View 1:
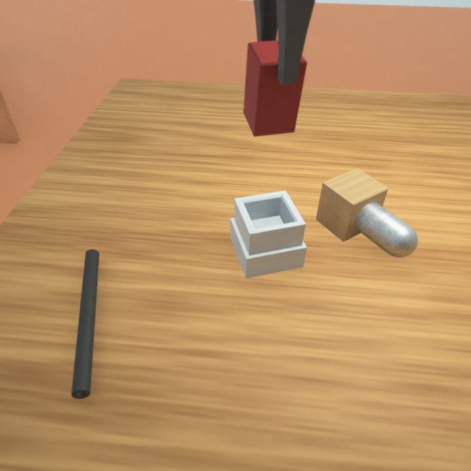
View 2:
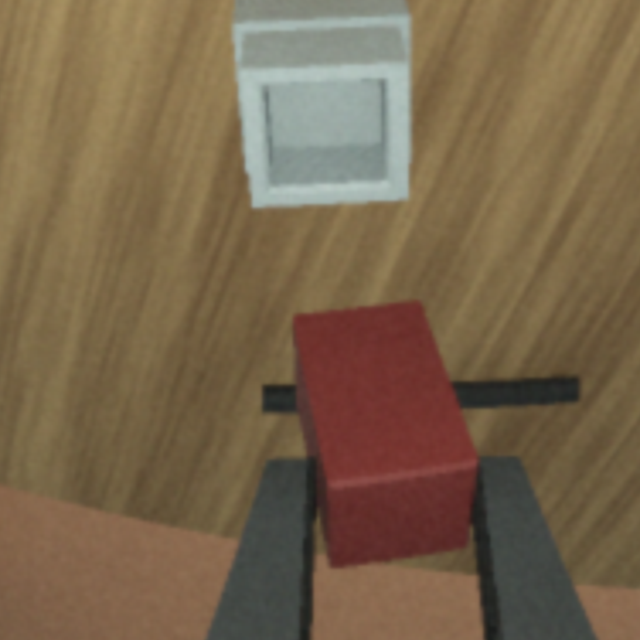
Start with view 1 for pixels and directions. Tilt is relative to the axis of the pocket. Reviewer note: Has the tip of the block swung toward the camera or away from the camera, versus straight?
The tip has swung 6° away from the camera.
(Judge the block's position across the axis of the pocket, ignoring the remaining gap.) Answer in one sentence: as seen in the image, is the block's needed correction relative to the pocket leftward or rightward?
Its needed correction is rightward.
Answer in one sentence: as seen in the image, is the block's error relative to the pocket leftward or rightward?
Its error is leftward.
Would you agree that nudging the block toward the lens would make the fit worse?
Yes
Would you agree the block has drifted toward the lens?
Yes
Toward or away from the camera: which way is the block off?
Toward the camera
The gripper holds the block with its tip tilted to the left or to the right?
The tip is tilted to the left.
